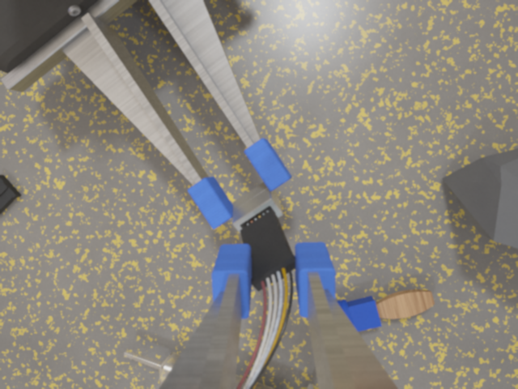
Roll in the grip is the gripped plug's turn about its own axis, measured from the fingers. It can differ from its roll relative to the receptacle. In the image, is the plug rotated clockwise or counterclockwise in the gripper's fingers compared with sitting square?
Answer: counterclockwise

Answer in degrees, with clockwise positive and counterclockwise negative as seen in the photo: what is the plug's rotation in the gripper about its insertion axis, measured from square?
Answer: -30°

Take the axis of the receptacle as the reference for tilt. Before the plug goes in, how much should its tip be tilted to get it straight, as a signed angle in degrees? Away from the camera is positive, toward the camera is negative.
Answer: +9°

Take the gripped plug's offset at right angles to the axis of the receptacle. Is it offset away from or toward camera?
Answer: Toward

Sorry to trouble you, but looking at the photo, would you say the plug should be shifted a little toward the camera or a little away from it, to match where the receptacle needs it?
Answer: away

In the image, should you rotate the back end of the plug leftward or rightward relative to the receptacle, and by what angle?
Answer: Leftward, 7°

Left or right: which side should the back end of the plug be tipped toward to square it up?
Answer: Left

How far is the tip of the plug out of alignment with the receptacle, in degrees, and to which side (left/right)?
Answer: 7 degrees, left
